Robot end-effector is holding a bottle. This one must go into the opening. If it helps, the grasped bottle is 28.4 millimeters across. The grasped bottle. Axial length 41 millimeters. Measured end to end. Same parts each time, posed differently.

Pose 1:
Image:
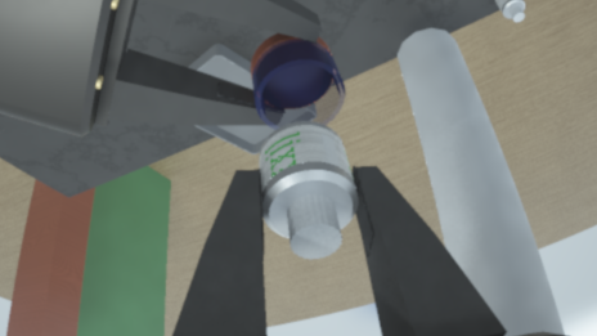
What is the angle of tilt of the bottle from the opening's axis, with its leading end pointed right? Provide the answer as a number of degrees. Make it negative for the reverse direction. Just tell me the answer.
+2

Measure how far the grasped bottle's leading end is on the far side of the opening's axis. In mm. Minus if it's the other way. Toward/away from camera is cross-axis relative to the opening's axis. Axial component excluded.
+3

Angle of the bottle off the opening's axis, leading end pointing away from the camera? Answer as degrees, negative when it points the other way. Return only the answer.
+6

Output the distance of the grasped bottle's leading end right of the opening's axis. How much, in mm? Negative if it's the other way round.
-5

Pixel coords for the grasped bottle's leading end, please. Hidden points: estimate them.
(301, 153)

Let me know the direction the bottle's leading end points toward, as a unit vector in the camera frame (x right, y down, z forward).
[-0.02, -0.47, 0.88]

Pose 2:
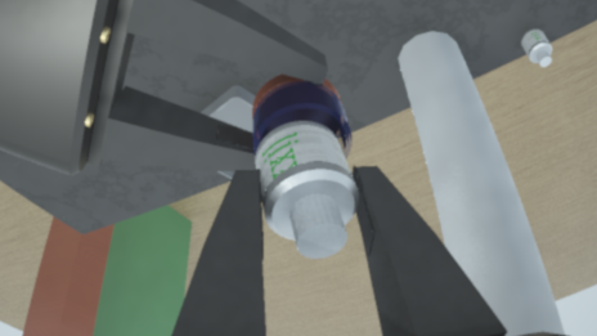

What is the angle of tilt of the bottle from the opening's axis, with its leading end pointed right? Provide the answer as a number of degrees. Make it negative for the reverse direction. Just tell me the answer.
-4

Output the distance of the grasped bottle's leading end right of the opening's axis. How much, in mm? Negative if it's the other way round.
-3

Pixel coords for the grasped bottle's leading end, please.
(296, 153)

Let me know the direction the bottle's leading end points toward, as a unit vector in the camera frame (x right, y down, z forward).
[-0.10, -0.46, 0.88]

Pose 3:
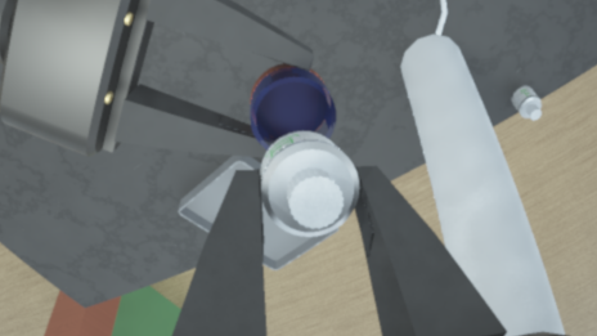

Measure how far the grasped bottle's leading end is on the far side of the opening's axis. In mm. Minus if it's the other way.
+8

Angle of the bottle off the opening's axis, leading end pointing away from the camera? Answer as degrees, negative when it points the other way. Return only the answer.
+15

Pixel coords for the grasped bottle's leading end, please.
(302, 171)

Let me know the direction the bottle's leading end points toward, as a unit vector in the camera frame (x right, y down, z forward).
[0.00, -0.01, 1.00]

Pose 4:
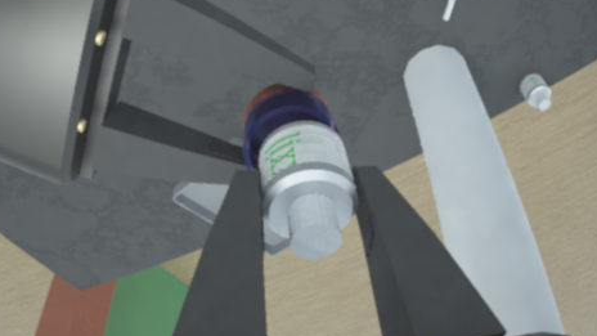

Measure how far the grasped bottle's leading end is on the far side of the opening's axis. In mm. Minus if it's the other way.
-1

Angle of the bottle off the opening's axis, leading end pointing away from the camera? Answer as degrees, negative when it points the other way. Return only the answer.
-8

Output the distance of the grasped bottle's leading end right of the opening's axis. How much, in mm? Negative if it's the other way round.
+3

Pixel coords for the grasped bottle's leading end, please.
(301, 153)

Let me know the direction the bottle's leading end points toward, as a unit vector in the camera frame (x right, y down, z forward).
[-0.02, -0.47, 0.88]

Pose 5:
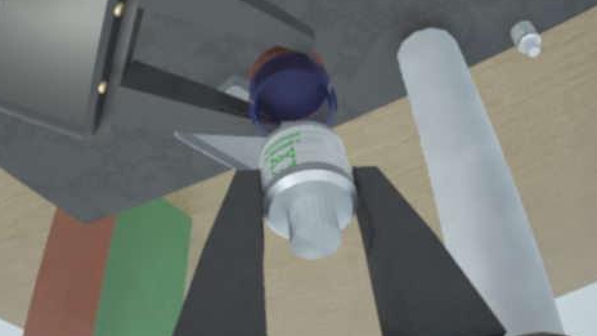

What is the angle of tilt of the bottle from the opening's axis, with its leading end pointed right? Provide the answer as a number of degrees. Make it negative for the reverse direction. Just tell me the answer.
0

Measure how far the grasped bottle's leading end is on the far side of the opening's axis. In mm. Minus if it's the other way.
0

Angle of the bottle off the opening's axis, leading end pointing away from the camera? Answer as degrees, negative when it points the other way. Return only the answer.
0

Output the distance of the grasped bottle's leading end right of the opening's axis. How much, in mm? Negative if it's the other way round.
0

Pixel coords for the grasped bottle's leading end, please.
(301, 153)

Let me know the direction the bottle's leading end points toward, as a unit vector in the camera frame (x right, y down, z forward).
[-0.02, -0.47, 0.88]

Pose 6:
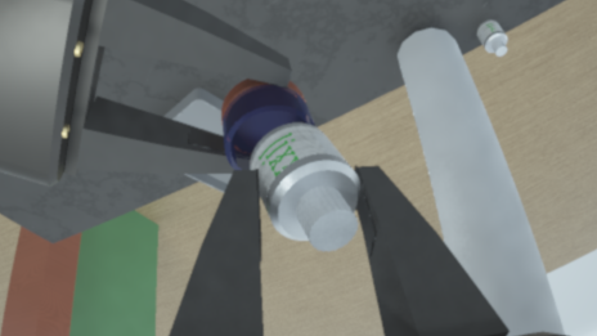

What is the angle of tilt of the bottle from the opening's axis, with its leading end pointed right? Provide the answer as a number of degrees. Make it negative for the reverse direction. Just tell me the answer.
-8

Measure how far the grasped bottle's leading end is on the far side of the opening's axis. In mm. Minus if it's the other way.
-2

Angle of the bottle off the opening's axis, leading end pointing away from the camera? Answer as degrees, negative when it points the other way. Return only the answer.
+6

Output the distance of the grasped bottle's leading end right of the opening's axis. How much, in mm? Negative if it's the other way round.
+5

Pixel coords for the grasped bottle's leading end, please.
(289, 158)

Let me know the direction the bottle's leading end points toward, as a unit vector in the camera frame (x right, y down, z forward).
[-0.23, -0.34, 0.91]

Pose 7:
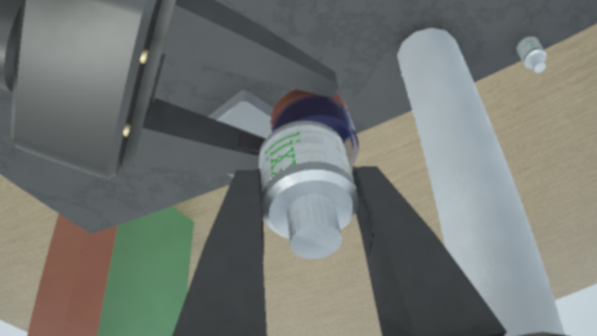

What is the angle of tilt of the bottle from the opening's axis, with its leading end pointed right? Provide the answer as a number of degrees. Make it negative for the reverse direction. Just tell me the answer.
0

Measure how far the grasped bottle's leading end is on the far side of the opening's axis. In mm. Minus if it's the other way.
-18

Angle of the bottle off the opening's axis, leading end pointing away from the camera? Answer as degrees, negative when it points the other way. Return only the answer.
0

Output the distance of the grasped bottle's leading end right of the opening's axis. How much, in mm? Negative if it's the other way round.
-5

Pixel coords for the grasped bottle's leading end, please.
(301, 153)

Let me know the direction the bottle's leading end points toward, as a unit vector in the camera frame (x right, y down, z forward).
[-0.02, -0.47, 0.88]

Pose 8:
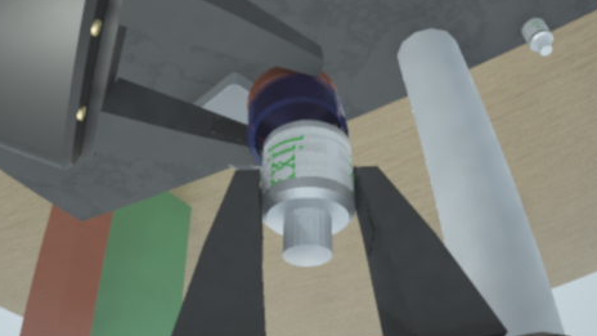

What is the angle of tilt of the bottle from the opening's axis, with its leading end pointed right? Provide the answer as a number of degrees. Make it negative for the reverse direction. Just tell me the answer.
+7

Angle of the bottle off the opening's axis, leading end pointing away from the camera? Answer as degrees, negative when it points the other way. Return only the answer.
-12

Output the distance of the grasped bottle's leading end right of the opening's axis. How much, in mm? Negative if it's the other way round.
+2

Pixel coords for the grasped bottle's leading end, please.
(307, 144)

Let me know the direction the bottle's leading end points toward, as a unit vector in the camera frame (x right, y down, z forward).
[0.06, -0.68, 0.73]
